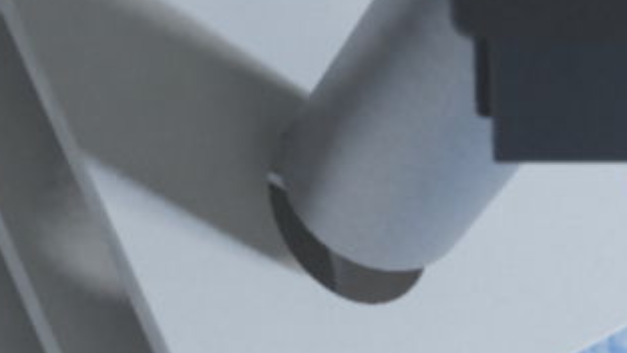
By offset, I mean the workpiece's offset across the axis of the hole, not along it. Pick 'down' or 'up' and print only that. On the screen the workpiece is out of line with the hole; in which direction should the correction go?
down
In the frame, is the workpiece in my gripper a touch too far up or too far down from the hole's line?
up
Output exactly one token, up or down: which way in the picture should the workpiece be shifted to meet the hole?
down
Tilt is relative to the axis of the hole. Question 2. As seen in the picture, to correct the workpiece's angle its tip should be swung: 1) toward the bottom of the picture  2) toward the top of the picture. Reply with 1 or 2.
2
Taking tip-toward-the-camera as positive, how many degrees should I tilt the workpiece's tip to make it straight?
9 degrees
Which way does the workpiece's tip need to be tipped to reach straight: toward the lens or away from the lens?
Toward the lens, by 9°.
